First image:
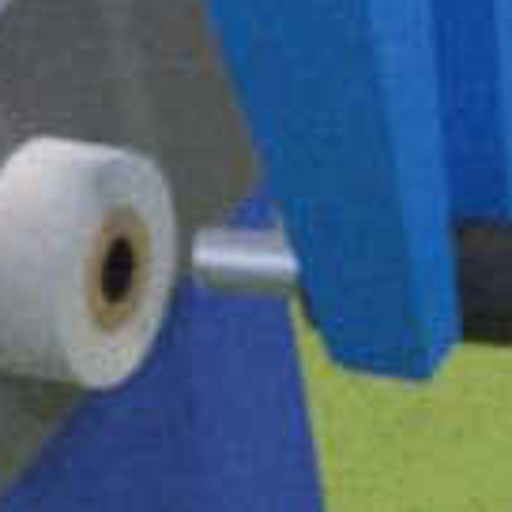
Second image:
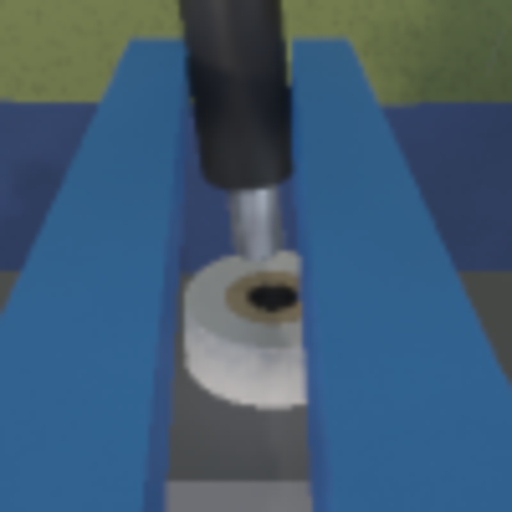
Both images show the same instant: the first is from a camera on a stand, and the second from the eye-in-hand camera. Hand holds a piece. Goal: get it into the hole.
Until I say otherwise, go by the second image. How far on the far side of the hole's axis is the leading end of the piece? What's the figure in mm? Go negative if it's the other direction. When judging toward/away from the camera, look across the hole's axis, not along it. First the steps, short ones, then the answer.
The second image: tip at [259, 252], hole at [272, 297]
The first image: tip at [197, 257], hole at [117, 270]
Let g be the gap along the axis, d the offset away from the second image's camera, and s the offset to the right in the second image
s ≈ -1.5 mm
In the second image it looks 4.9 mm out along the axis: 0.83 g + 0.56 d = 4.9
In the first image it looks -2.2 mm across the axis (down is positive): 0.79 d + 0.61 s = -2.2
Solving: g = 7.0 mm, d = -1.6 mm
Final answer: -1.6
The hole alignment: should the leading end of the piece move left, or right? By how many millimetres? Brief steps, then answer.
Tip at [259, 252], hole at [272, 297]
Gap along the axis ≈ 7.1 mm
Pushed straight in, it lands at [259, 305]
Its miss has a component of 13.2 px left
Scale that way ≈ 8.93 px/mm
Offset = 13.2 / 8.93 = 1.5 mm
Final answer: 1.5 mm right
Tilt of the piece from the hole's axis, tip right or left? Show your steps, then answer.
Tip at [259, 252]
20 mm back along its center line: [240, 92]
If it were straight, that would be at [261, 90]
The difference has a component of 20.9 px left
At about 9.65 px/mm, that's 20.9 / 9.65 = 2.2 mm
Its back end leans asin(2.2 / 20) = 6° that way, so its tip points right
Final answer: right
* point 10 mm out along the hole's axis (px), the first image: [223, 288]
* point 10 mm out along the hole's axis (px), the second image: [273, 222]
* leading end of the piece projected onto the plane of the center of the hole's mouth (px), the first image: [122, 244]
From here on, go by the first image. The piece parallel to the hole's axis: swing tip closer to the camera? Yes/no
no
